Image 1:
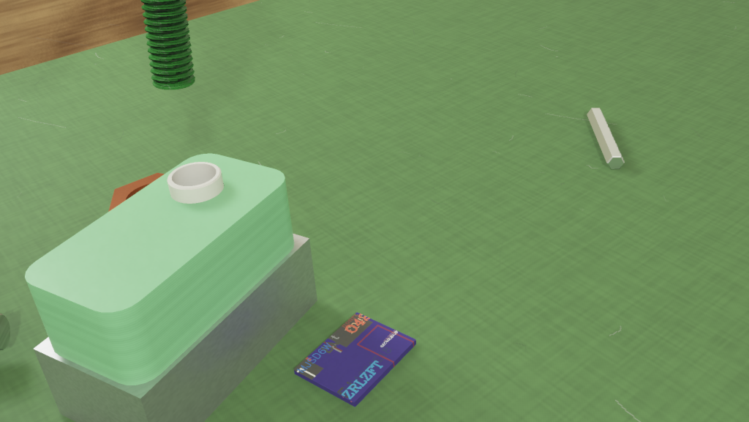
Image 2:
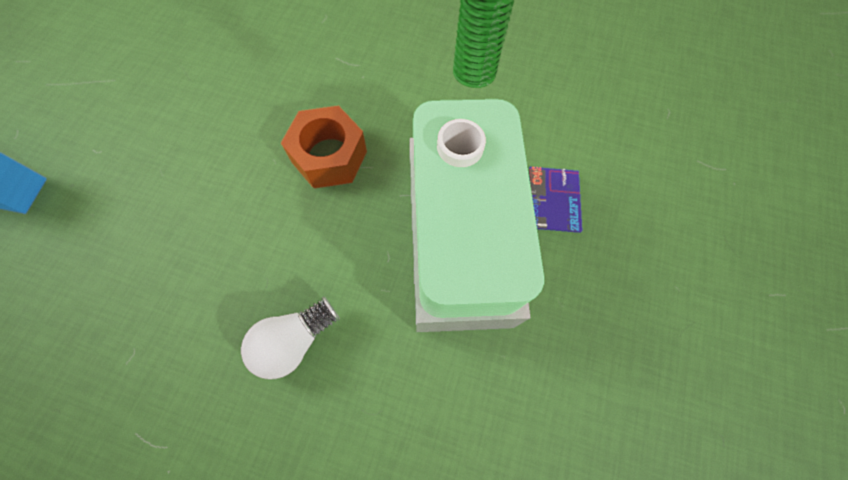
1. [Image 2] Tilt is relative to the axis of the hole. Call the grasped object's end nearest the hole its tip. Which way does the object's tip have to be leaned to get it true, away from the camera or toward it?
Away
